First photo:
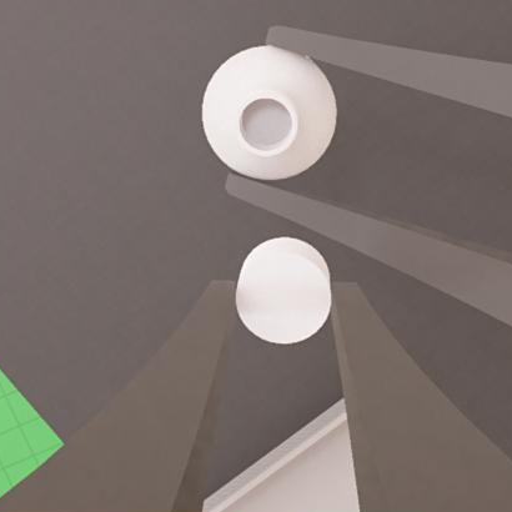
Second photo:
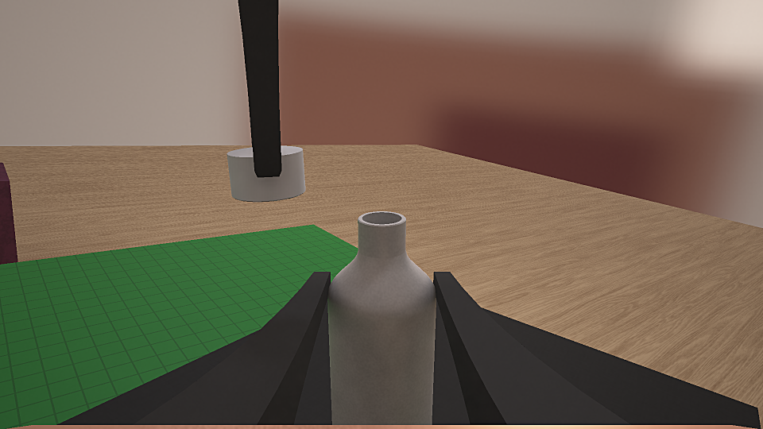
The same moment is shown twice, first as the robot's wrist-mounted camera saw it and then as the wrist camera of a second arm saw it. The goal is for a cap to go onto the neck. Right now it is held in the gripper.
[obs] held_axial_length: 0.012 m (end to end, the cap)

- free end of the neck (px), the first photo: (265, 124)
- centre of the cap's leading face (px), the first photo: (285, 280)
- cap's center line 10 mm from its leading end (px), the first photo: (283, 296)
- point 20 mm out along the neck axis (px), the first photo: (262, 135)
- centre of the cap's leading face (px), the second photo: (269, 193)
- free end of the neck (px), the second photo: (381, 218)
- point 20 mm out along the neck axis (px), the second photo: (381, 153)
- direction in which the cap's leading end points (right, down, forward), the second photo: [0.02, 0.96, 0.28]
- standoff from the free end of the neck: 11.5 mm
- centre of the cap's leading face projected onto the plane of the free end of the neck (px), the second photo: (272, 232)
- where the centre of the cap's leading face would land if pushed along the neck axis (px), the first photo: (285, 265)
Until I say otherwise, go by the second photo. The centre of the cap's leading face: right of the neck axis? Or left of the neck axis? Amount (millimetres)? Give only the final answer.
left, 32.2 mm
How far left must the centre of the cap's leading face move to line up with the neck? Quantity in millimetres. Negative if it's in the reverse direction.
-32.2
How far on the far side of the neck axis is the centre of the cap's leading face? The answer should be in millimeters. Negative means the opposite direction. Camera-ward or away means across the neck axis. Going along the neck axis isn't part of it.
-10.1
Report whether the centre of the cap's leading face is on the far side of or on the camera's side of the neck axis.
camera's side
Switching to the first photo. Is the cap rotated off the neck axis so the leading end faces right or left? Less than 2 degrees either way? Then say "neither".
neither
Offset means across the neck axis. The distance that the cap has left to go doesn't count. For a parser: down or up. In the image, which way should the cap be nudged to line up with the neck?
up
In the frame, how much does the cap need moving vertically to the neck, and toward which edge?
33.4 mm, toward the top edge
